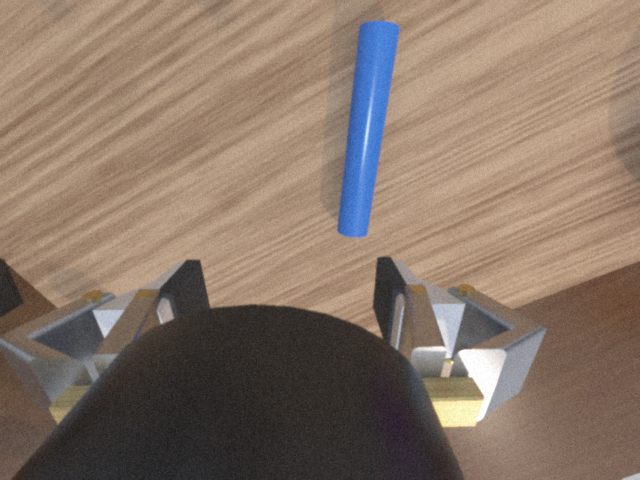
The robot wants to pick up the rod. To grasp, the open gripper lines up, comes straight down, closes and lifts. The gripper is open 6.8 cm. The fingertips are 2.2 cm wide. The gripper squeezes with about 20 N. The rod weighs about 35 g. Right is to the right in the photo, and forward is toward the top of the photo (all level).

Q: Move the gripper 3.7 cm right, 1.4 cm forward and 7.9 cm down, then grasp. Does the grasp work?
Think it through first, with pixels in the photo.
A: Open fingertips: (304, 200) and (406, 199)
Their height above the table: 0.9 cm
Way in: clear.
The fingers overlap it by 1.2 cm from their tips.
Width at the pads: 2.2 cm
Once gripped, the pads press on it head-on.
Weight: about 35 g
Center of mass: (363, 144), 3.5 cm horizontally from the middle of where it's gripped
The pads can hold that.
Answer: Yes.

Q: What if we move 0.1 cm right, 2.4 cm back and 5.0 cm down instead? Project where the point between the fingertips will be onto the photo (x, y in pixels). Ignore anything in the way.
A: (301, 273)

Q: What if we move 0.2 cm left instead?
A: (286, 284)

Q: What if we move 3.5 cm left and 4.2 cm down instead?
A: (231, 243)

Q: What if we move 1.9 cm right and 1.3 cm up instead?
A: (340, 303)

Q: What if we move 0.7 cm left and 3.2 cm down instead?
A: (282, 250)

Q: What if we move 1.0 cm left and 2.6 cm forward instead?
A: (258, 223)

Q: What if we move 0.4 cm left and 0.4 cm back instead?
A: (281, 291)

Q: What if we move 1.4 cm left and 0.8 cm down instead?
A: (258, 275)
